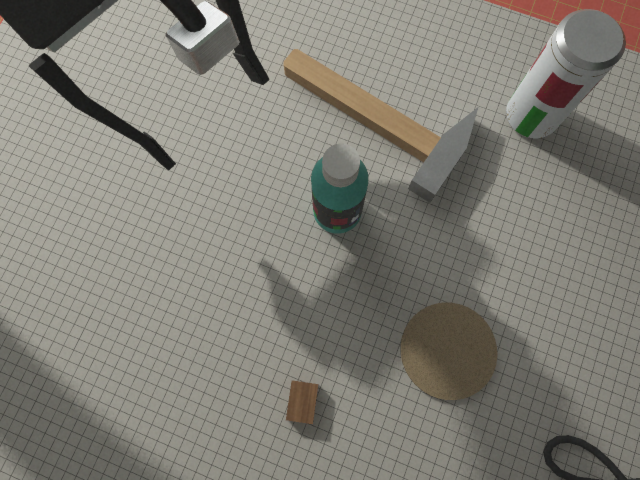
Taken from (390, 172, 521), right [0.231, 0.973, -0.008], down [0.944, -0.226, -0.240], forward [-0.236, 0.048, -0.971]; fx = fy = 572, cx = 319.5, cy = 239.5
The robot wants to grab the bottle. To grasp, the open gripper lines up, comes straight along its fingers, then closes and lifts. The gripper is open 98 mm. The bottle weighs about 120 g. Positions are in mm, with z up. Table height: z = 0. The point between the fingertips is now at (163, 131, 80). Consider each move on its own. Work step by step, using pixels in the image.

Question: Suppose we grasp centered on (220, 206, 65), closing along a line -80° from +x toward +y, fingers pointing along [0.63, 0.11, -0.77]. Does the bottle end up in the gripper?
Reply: Open fingertips: (263, 192) and (370, 149)
Their height above the table: 65 mm
Way in: clear.
The fingers overlap it by 15 mm from their tips.
They meet a corner or a slope.
That's too steep for friction to hold.
Answer: No.

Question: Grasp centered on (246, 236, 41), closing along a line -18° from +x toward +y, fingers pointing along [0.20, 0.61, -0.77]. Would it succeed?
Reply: Open fingertips: (353, 254) and (361, 148)
Their height above the table: 41 mm
Way in: clear.
The fingers overlap it by 65 mm from their tips.
Width at the pads: 45 mm
Once gripped, the pads press on it head-on.
Weight: about 120 g
Center of mass: (338, 191)
The pads can hold that.
Answer: Yes.

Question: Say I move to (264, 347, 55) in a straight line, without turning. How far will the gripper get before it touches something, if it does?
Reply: Path of the gripper's tip: (215, 121) to (489, 185)
Height above the table: 80 mm to 55 mm
After 115 mm, a finger hits the bottle at (314, 195).
Answer: About 115 mm
